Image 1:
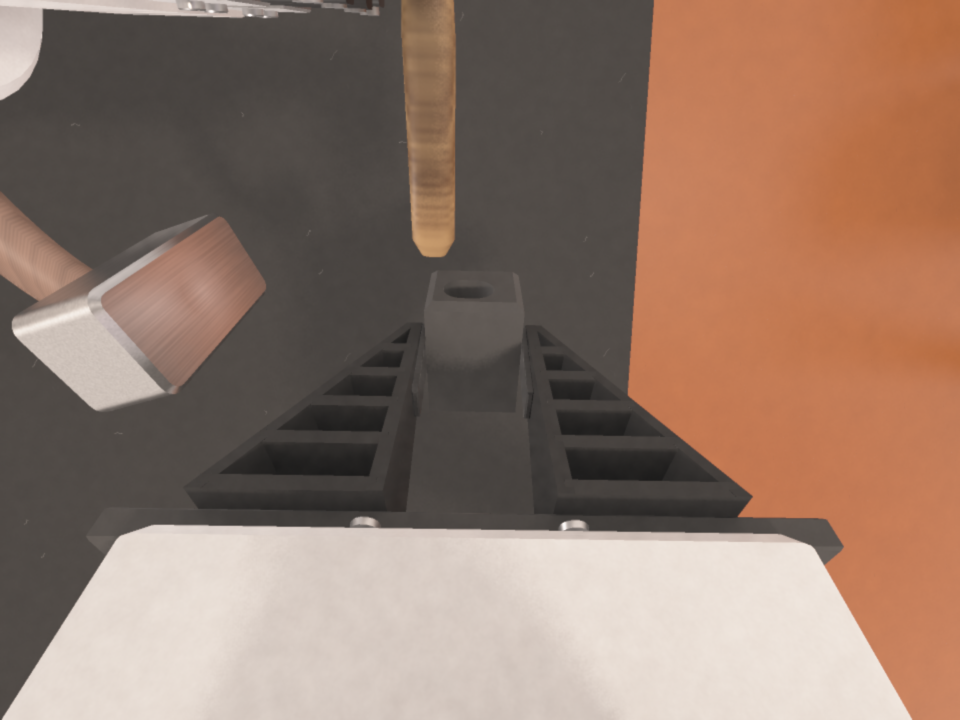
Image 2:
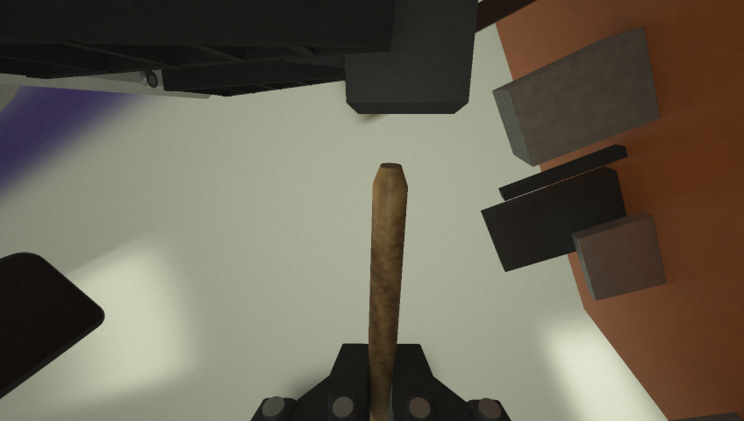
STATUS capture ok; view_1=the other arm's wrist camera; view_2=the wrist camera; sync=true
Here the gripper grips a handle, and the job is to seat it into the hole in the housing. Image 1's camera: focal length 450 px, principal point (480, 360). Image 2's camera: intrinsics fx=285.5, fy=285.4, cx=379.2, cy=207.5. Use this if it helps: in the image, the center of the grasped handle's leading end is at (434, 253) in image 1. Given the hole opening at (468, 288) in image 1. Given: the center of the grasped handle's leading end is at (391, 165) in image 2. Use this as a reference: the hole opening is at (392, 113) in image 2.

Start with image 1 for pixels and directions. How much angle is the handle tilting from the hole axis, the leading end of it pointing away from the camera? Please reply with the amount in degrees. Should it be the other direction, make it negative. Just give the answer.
2
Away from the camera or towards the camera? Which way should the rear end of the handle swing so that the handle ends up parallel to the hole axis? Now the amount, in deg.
Away, 2 degrees
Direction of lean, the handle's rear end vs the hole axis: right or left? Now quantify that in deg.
Right, 1 degree
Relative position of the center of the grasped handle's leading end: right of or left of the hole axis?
Left
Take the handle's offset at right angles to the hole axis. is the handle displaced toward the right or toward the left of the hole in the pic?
toward the left
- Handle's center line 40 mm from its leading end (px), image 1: (429, 71)
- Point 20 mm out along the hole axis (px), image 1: (469, 216)
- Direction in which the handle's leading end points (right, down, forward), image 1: [-0.04, 0.79, 0.61]
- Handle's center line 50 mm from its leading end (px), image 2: (382, 350)
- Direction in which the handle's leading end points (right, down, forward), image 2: [0.04, -0.94, -0.33]
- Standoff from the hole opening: 10 mm
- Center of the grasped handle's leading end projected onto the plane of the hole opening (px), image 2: (391, 113)
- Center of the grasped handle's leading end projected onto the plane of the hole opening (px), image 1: (435, 289)
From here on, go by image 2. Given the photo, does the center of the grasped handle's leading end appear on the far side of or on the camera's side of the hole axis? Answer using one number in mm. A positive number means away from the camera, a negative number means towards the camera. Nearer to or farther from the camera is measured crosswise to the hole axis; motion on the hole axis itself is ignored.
-9
